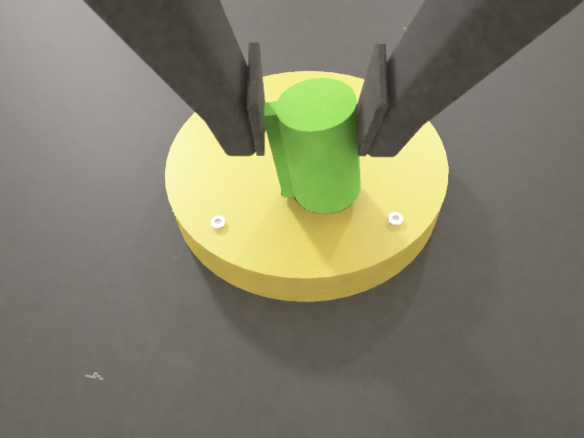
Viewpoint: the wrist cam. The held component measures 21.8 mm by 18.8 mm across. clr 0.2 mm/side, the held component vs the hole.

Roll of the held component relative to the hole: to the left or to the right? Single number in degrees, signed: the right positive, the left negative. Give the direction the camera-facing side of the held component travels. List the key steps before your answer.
Across its lower end, its midline runs from (288, 190) to (366, 183)
Matched to the hole, that would run from (288, 190) to (366, 183)
So it's rolled about 0°
So: 0

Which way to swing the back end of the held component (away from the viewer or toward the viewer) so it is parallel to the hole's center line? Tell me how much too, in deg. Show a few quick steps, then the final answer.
Lower end at (327, 186)
20 mm back along its center line: (319, 133)
If it were straight, that would be at (328, 133)
The difference has a component of 0.0 px toward the viewer
At about 2.81 px/mm, that's 0.0 / 2.81 = 0.0 mm
Its back end leans asin(0.0 / 20) = 0° that way
So: 0°

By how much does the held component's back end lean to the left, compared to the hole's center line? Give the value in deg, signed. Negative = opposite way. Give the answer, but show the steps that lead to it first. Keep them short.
Lower end at (327, 186)
20 mm back along its center line: (319, 133)
If it were straight, that would be at (328, 133)
The difference has a component of 9.2 px to the left
At about 4.08 px/mm, that's 9.2 / 4.08 = 2.3 mm
Its back end leans asin(2.3 / 20) = 7° that way, so its lower end points to the right
So: 7

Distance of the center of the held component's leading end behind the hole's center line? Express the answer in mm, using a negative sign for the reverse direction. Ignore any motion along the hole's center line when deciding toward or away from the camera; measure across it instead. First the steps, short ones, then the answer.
Lower end at (327, 186), hole at (324, 187)
Gap along the axis ≈ 2.4 mm
Pushed straight in, it lands at (326, 192)
Its miss has a component of 4.7 px toward the viewer
Scale that way ≈ 2.68 px/mm
Offset = 4.7 / 2.68 = 1.8 mm
So: -1.8
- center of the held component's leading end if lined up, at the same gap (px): (325, 182)
